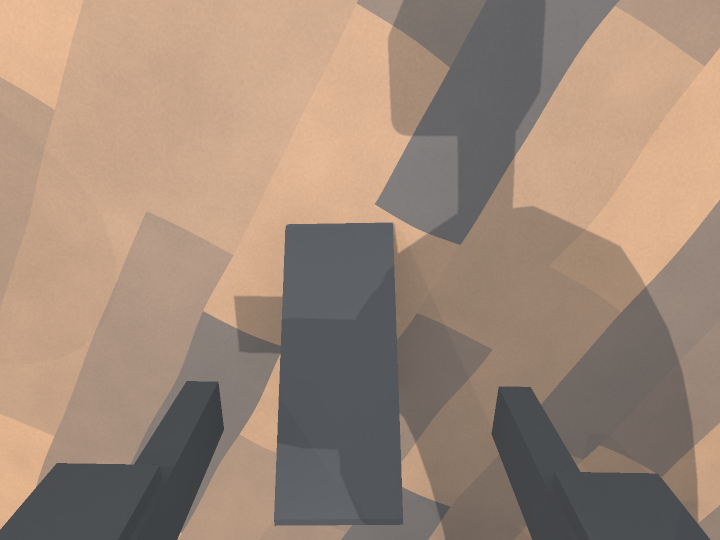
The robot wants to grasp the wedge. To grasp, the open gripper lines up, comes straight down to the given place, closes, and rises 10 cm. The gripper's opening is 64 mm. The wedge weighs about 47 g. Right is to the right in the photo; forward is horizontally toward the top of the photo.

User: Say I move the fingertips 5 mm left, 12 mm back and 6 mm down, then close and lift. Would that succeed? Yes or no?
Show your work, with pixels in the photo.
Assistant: Open fingertips: [213, 427] and [461, 432]
Their height above the table: 35 mm
Way in: clear.
The fingers overlap it by 8 mm from their tips.
Width at the pads: 30 mm
Once gripped, the pads press on it head-on.
Weight: about 47 g
Center of mass: [341, 372], 7 mm horizontally from the middle of where it's gripped
The pads can hold that.
Answer: Yes

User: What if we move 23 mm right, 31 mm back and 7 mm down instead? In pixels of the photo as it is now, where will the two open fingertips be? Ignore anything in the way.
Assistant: [325, 479] and [556, 482]

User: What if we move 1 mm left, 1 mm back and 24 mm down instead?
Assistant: [244, 352] and [467, 356]
